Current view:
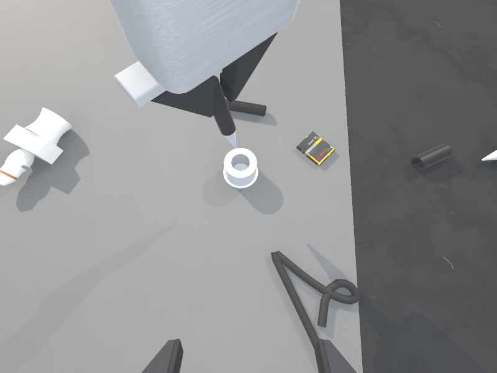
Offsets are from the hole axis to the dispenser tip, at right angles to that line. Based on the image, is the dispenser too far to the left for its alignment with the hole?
Yes
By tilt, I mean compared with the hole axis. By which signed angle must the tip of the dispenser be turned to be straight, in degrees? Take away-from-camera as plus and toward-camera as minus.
+7°
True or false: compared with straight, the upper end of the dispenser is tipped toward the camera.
False
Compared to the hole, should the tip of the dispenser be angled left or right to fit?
Left.
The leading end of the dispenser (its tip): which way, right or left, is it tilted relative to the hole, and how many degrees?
Right, 12°
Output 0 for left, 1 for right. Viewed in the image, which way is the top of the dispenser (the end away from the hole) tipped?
0
